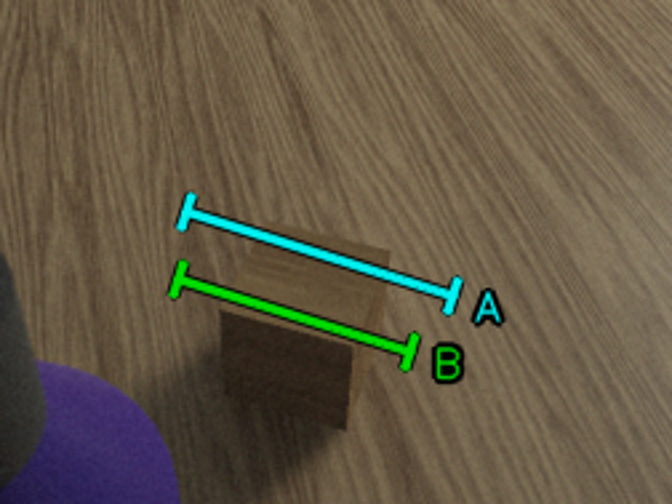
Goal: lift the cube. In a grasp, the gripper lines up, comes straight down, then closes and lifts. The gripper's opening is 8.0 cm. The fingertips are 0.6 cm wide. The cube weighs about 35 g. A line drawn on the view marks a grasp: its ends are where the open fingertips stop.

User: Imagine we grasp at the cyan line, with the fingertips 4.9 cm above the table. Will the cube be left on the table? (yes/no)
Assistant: yes
